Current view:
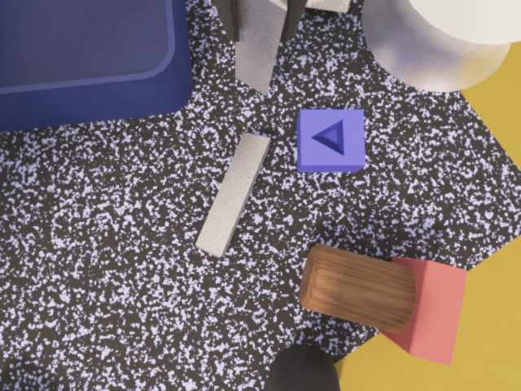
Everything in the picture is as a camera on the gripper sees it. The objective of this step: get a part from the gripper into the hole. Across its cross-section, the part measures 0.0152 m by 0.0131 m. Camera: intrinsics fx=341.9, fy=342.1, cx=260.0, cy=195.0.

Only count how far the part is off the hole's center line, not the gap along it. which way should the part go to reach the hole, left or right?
right

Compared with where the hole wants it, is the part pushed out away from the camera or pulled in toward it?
Pushed out

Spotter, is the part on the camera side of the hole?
No

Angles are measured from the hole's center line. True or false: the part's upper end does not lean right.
false

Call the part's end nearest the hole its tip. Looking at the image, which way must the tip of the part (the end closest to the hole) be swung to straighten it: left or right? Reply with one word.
right

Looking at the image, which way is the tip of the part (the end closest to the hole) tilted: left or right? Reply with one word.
left
